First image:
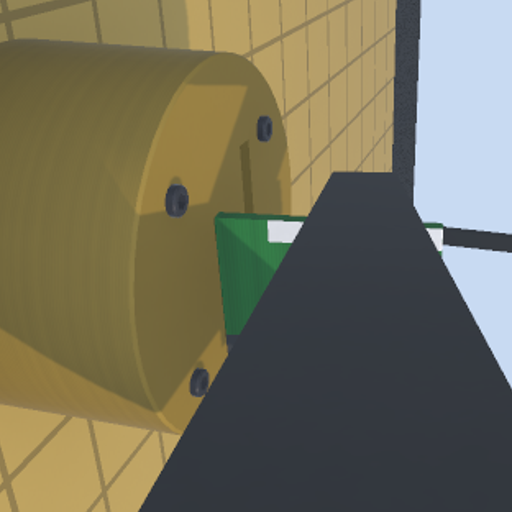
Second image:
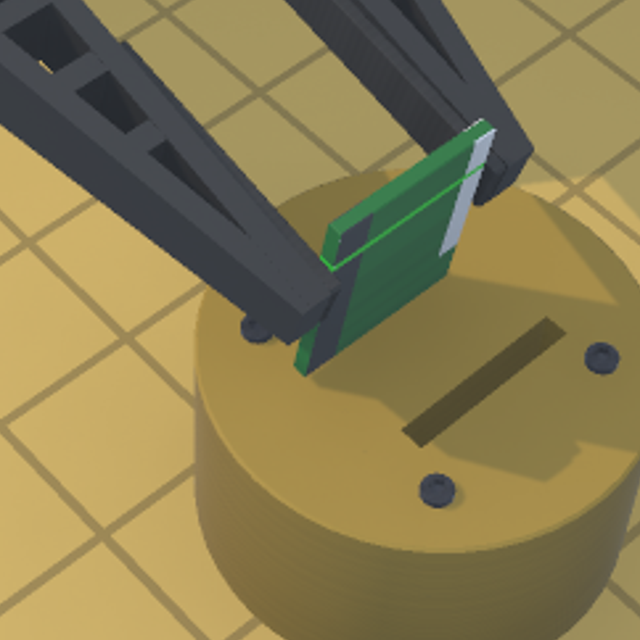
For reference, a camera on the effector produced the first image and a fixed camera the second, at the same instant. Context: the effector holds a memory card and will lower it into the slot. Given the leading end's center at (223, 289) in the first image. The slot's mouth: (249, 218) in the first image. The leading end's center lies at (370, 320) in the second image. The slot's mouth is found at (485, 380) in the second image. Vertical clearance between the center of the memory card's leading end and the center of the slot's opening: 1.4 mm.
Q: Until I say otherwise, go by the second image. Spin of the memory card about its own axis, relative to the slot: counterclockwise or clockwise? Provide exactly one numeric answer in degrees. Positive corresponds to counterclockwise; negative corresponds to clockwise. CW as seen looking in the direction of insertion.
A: -0.7
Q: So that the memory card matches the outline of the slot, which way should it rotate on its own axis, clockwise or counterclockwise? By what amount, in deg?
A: 0.7 degrees counterclockwise
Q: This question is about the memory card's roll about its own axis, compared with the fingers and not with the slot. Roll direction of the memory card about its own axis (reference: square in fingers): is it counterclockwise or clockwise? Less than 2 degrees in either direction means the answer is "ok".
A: ok
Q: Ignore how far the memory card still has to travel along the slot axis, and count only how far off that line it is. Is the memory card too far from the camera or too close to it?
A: Too far from the camera, by 6 mm.
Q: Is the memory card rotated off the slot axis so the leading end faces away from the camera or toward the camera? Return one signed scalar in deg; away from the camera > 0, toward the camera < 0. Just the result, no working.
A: 4.2
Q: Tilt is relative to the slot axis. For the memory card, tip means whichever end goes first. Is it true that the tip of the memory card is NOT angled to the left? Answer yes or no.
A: no
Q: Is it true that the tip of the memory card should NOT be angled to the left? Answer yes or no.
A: yes
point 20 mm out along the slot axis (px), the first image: (369, 232)
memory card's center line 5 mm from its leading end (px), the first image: (256, 291)
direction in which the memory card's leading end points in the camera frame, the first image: [-0.99, -0.06, 0.09]
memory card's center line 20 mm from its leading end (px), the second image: (396, 233)
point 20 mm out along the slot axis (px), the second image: (502, 282)
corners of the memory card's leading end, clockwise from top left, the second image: (293, 366), (434, 265), (446, 276), (304, 378)
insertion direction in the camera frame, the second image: [0.01, 0.64, 0.77]
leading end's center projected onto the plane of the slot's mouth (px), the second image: (370, 327)
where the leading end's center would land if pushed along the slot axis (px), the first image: (214, 288)
